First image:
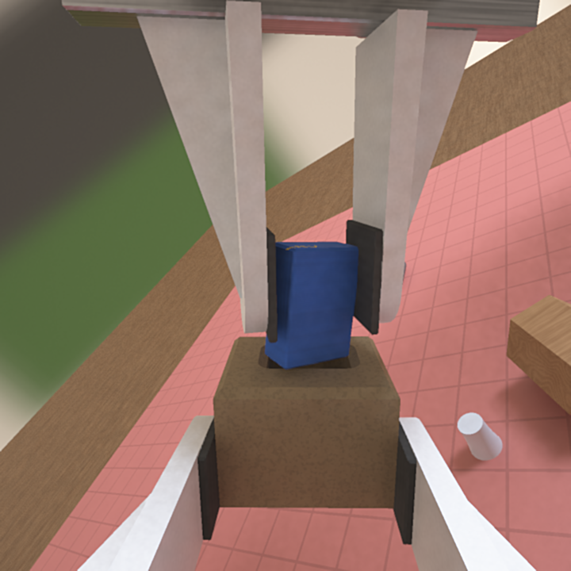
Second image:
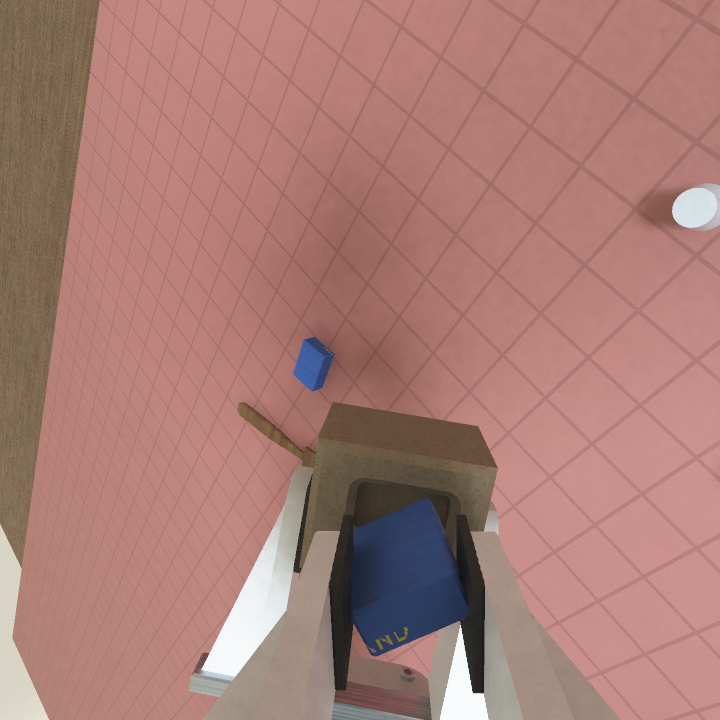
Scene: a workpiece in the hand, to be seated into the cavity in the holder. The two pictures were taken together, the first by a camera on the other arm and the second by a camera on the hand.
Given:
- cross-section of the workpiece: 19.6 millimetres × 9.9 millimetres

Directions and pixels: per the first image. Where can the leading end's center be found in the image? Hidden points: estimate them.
[307, 356]

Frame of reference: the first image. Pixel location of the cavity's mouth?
[308, 354]

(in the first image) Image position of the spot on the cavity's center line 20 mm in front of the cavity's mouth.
[308, 279]

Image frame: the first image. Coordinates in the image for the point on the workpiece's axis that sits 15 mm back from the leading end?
[312, 298]

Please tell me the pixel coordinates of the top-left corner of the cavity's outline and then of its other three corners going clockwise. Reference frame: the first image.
[268, 346], [347, 345], [352, 364], [265, 365]

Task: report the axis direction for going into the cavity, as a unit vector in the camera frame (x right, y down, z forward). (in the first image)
[0.01, 0.97, 0.26]

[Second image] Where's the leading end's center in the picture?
[397, 531]

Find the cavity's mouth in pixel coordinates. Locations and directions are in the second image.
[401, 516]

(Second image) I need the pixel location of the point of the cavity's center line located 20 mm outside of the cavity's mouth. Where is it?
[402, 569]

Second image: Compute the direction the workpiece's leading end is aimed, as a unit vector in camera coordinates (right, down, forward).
[-0.03, -0.19, 0.98]

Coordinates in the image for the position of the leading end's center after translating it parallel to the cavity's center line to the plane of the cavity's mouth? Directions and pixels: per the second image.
[397, 528]

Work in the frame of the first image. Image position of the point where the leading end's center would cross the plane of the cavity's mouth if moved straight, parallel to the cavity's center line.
[307, 360]

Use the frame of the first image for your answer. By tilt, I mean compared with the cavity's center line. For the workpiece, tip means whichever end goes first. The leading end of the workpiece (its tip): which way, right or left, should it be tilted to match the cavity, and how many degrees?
Right, 5°

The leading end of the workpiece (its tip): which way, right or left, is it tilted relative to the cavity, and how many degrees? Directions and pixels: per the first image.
Left, 5°

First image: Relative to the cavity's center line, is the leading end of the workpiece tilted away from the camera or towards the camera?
Towards

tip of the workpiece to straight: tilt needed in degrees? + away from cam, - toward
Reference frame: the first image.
+2°

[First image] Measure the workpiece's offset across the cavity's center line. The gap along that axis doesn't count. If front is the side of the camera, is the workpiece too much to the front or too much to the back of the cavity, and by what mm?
Too much to the front, 3.2 mm.

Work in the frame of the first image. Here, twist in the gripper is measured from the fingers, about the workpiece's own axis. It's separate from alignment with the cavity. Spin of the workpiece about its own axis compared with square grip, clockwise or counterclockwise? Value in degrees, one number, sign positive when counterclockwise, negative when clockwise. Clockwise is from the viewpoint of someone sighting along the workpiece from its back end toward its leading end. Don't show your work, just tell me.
+23

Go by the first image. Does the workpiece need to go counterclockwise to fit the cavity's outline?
No

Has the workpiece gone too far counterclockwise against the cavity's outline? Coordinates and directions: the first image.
Yes

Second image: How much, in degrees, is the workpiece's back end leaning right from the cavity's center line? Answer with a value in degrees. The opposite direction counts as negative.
+5

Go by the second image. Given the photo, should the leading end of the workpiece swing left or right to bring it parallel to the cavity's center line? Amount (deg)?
5° right

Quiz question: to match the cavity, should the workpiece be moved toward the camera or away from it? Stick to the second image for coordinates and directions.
Toward it
